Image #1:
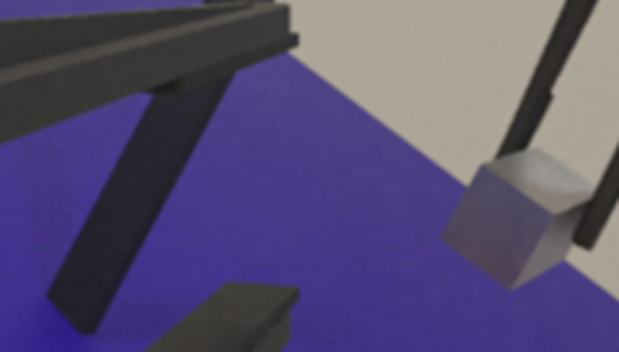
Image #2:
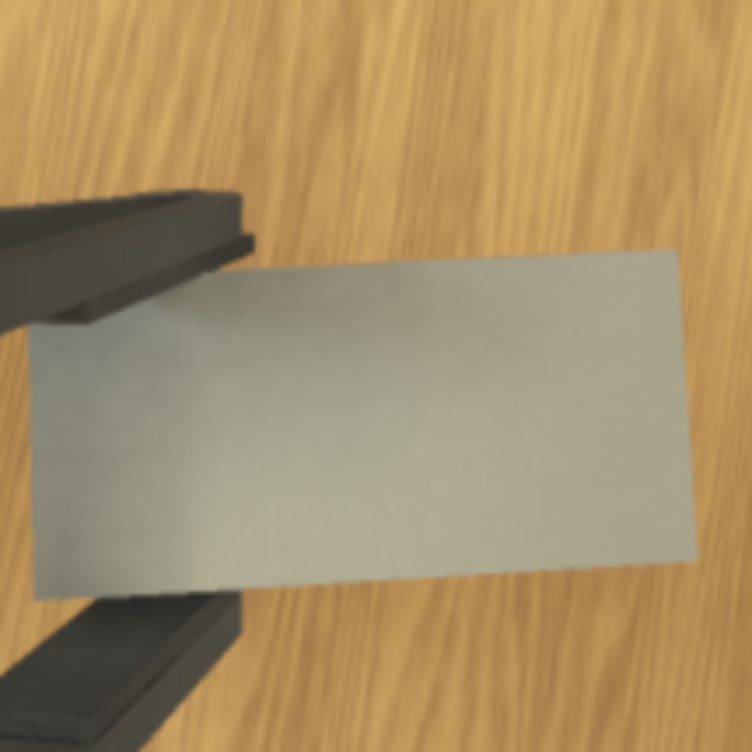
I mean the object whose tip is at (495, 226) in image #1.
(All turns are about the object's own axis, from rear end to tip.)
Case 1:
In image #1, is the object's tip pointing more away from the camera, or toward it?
Toward

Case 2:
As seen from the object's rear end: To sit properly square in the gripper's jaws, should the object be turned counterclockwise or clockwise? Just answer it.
Clockwise
